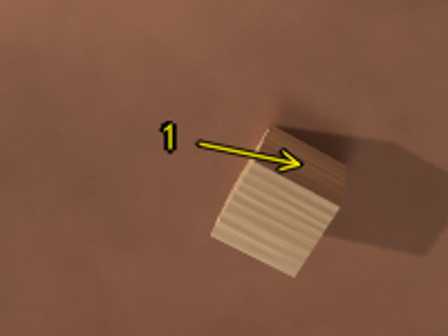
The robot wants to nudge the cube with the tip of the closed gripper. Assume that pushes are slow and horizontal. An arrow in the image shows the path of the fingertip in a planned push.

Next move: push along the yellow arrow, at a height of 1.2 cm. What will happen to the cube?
It slides, and turns clockwise by about 50° (seen from above).
